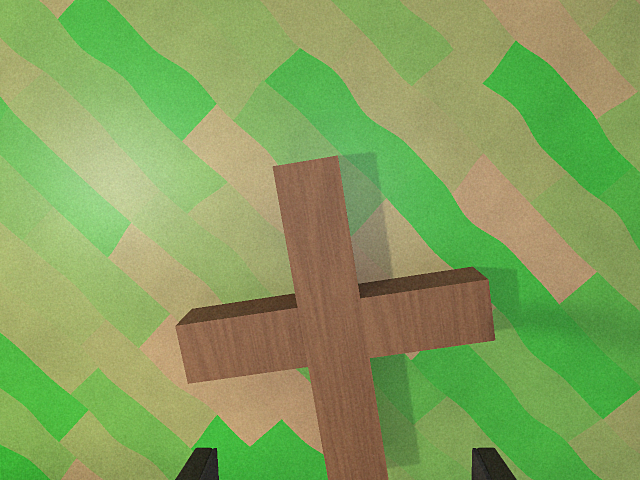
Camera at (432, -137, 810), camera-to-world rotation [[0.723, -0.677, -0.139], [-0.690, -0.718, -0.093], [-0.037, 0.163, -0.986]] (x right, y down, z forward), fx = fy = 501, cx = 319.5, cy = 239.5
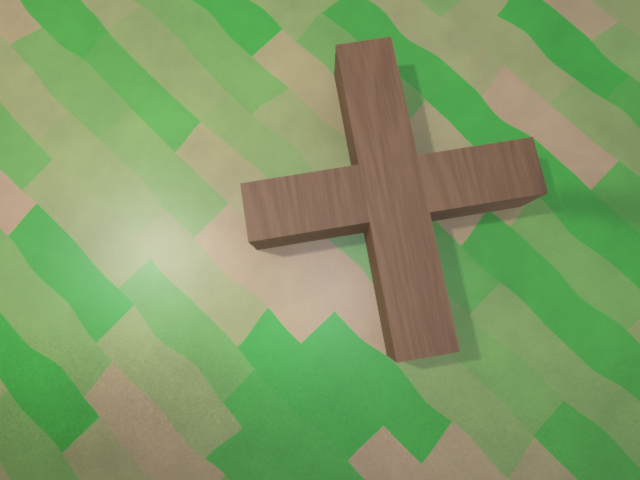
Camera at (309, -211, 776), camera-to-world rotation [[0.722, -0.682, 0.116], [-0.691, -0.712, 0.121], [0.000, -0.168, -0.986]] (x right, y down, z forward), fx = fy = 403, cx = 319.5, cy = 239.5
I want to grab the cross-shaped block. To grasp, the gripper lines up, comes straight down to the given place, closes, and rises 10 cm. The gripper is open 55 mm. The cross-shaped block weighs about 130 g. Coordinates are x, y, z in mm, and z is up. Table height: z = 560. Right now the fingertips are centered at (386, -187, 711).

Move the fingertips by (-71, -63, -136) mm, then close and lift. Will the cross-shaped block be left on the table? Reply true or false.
true

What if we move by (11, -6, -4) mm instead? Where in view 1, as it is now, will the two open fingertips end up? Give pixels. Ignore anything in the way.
(276, 445) and (523, 445)
